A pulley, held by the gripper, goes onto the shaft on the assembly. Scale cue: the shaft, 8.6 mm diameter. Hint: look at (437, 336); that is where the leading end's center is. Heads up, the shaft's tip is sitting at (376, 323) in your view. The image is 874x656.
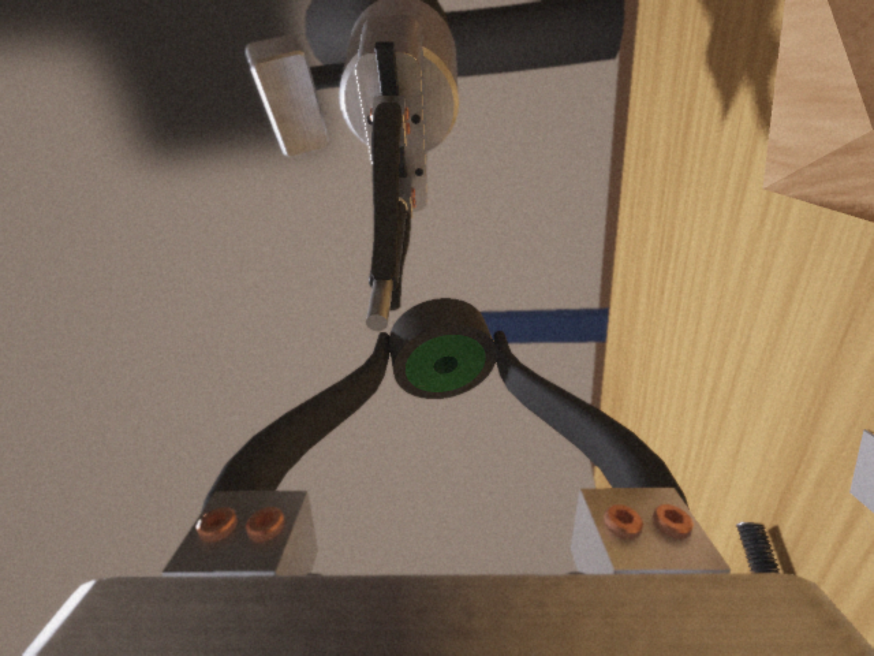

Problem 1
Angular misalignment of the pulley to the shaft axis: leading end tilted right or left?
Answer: Left
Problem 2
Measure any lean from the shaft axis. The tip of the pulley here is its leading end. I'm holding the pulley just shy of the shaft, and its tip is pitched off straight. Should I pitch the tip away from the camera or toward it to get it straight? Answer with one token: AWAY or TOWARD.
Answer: TOWARD
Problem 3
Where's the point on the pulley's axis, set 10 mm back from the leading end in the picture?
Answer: (442, 354)
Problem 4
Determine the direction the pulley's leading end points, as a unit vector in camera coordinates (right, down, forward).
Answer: [-0.19, -0.65, 0.73]
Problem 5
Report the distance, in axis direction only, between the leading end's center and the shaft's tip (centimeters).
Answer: 0.5
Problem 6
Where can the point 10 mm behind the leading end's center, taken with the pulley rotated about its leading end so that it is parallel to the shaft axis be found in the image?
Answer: (437, 355)
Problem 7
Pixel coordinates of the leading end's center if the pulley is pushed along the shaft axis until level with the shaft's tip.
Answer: (437, 326)
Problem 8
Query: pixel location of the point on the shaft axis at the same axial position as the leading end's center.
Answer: (375, 332)
